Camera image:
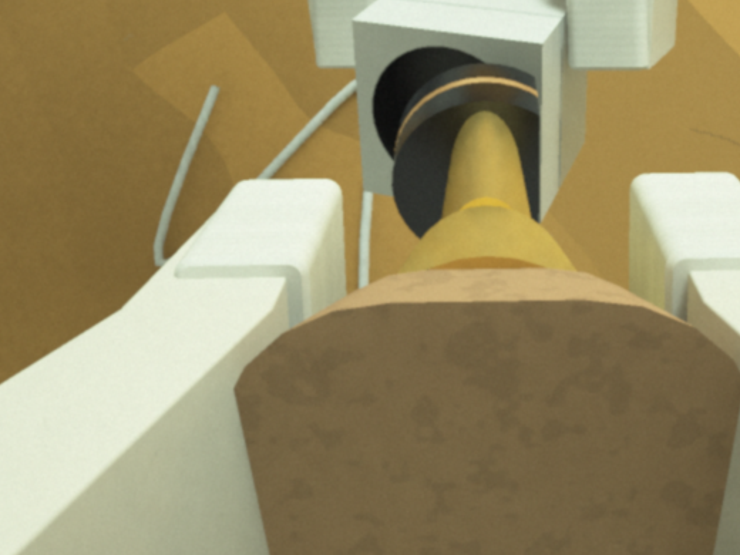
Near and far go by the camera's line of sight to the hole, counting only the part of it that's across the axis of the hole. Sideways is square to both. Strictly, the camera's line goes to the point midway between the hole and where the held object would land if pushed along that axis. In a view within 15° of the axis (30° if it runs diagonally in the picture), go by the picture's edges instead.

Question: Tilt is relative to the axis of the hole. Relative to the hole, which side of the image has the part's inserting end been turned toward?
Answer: Left

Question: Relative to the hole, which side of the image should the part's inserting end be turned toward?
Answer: Right

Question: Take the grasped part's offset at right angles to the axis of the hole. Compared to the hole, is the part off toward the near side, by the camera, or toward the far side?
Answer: Toward the near side, 5.2 mm.

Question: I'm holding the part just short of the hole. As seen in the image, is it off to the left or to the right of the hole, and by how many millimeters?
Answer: To the right, 4.8 mm

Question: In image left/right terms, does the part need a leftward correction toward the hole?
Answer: Yes

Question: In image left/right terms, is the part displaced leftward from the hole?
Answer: No
